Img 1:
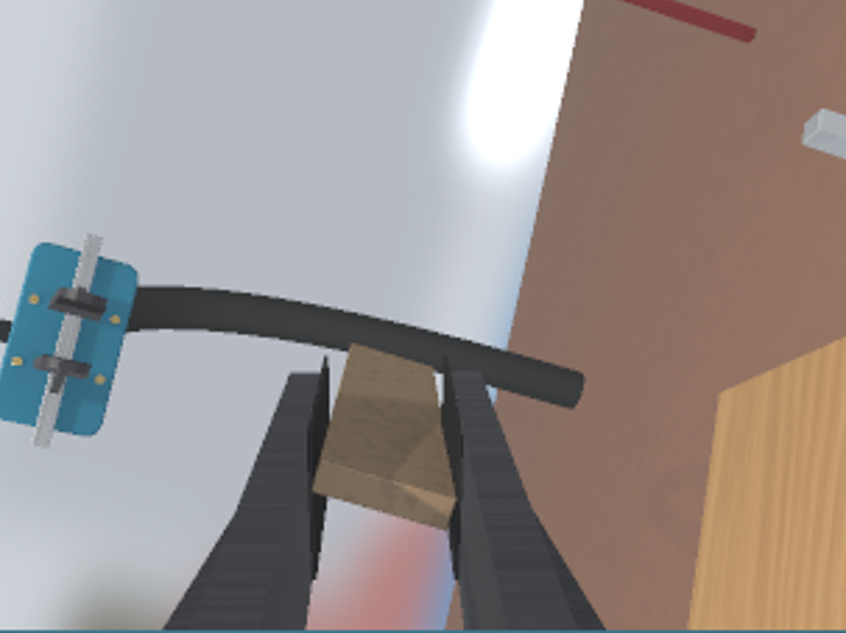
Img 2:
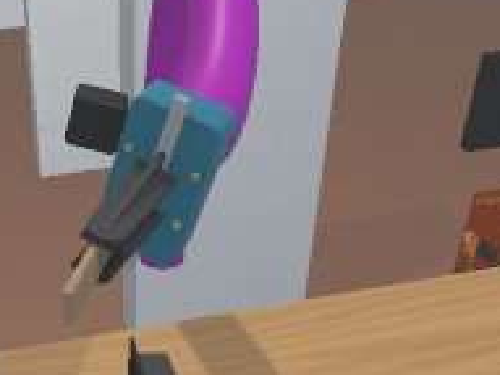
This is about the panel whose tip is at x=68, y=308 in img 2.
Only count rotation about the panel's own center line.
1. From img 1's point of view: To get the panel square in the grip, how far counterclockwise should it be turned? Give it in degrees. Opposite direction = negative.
17
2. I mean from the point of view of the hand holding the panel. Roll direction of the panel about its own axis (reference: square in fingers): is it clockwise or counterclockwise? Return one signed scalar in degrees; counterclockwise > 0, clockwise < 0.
-17
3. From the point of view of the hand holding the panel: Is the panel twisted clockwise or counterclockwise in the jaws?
clockwise
